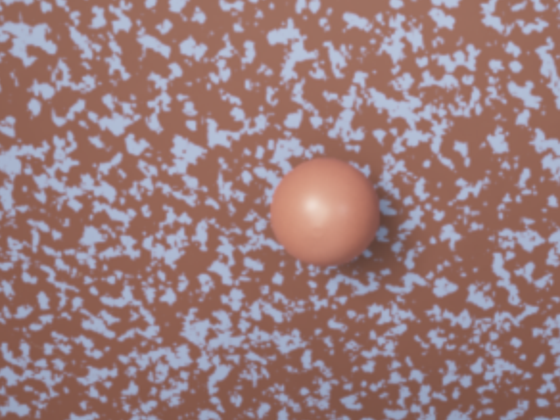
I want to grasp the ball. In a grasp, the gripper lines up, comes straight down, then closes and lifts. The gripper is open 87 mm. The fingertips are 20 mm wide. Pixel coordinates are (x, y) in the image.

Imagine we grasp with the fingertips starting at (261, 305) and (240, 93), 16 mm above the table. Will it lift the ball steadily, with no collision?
No.
